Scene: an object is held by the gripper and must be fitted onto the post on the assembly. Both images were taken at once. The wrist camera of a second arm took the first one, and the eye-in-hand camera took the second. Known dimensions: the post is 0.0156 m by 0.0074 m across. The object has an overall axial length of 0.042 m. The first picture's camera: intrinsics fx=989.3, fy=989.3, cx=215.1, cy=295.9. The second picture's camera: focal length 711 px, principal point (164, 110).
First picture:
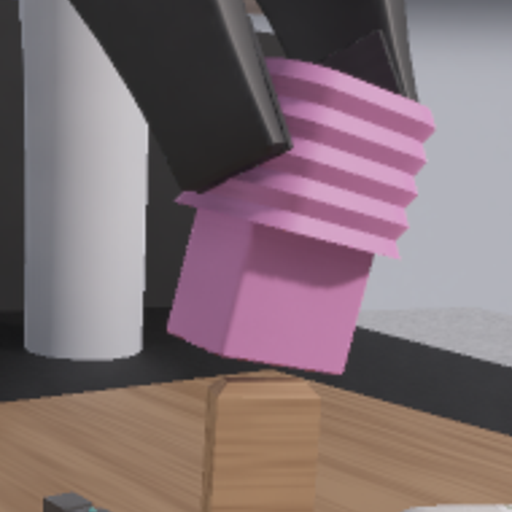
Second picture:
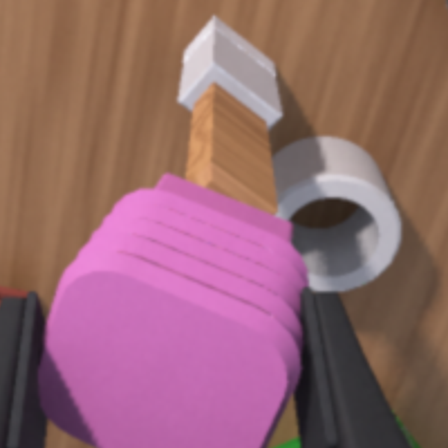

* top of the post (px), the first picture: (264, 380)
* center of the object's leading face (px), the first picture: (254, 353)
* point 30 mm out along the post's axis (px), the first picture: (276, 177)
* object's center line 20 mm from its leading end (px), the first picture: (287, 226)
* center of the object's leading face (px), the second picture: (214, 235)
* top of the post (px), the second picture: (231, 205)
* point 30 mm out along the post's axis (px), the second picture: (233, 317)
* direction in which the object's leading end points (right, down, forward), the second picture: [0.24, -0.27, 0.93]
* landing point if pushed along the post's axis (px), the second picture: (214, 225)
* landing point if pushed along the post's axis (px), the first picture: (253, 372)

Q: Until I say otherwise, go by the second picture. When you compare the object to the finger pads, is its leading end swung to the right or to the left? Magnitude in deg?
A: right, 14 degrees

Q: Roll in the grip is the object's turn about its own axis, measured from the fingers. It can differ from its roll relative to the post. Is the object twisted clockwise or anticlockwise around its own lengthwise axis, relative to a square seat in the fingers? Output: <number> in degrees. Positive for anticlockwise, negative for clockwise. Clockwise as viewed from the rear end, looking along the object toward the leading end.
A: -19

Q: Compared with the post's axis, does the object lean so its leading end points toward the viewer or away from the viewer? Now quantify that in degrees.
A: away, 7 degrees

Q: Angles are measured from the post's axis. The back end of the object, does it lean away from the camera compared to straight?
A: No

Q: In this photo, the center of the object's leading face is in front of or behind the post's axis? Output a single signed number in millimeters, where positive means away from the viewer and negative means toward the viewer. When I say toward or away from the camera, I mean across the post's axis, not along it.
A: 4.2

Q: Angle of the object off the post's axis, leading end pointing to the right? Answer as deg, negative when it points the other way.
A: 9

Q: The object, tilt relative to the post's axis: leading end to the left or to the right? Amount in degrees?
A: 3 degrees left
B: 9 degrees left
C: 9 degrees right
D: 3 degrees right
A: C

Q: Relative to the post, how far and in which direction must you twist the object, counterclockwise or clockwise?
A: Twist it 21° clockwise.

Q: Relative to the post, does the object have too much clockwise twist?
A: No.

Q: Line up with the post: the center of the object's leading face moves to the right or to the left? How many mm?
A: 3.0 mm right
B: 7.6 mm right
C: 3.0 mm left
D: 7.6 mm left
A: A

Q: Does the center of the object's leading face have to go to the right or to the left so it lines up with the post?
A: right
